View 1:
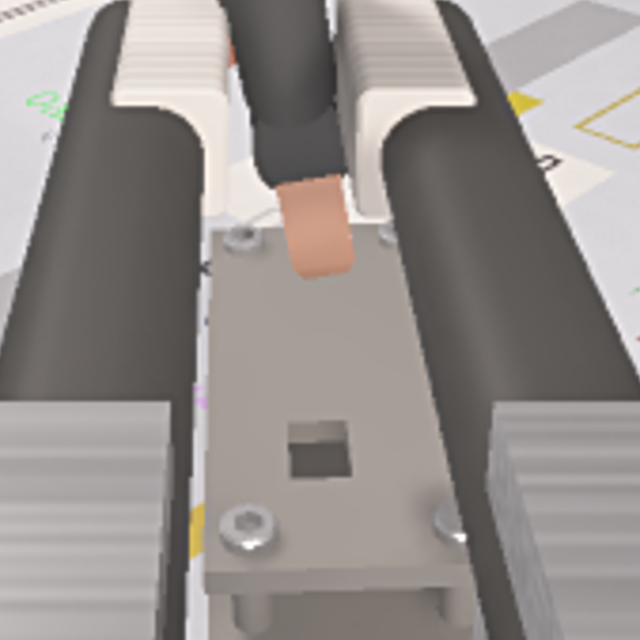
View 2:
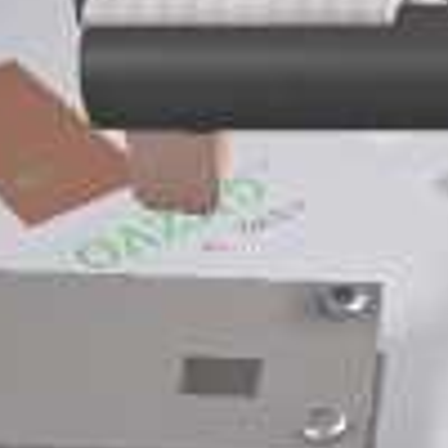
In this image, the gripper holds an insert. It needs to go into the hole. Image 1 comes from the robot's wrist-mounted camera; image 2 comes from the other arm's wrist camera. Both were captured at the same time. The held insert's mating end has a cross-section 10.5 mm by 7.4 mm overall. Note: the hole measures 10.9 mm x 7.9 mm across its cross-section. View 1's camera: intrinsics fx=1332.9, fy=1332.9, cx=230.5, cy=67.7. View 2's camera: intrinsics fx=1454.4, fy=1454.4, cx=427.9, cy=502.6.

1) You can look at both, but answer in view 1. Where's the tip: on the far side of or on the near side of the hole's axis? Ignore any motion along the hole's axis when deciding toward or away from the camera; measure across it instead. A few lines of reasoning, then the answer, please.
View 1: tip at [324, 256], hole at [319, 448]
View 2: tip at [182, 198], hole at [219, 376]
Let g be the gap along the axis, d the offset away from view 1's camera, and s the offset to the right in view 1
s ≈ 1.1 mm
In view 1 it looks 22.5 mm out along the axis: 0.76 g + 0.65 d = 22.5
In view 2 it looks -1.3 mm across the axis (right is positive): -0.95 d + 0.31 s = -1.3
Solving: g = 28.1 mm, d = 1.7 mm
So: Far side
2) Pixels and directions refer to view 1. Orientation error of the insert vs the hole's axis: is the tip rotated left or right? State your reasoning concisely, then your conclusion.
Tip at [324, 256]
30 mm back along its center line: [282, 45]
If it were straight, that would be at [320, 29]
The difference has a component of 37.9 px left
At about 8.97 px/mm, that's 37.9 / 8.97 = 4.2 mm
Its top leans asin(4.2 / 30) = 8° that way, so its tip points right
So: Right
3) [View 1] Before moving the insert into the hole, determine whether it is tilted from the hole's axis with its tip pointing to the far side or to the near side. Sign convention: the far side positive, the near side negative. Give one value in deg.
6
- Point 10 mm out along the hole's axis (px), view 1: [317, 386]
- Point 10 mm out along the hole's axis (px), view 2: [211, 319]
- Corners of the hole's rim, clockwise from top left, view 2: [184, 356], [263, 359], [255, 397], [174, 394]
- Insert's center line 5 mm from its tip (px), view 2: [180, 167]
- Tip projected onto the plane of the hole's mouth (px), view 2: [208, 370]
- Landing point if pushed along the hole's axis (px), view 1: [327, 439]
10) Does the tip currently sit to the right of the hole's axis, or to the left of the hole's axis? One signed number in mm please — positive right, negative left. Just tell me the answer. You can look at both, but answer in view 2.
-1.3
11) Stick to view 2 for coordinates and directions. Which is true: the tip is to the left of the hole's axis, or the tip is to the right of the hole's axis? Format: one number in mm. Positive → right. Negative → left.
-1.3
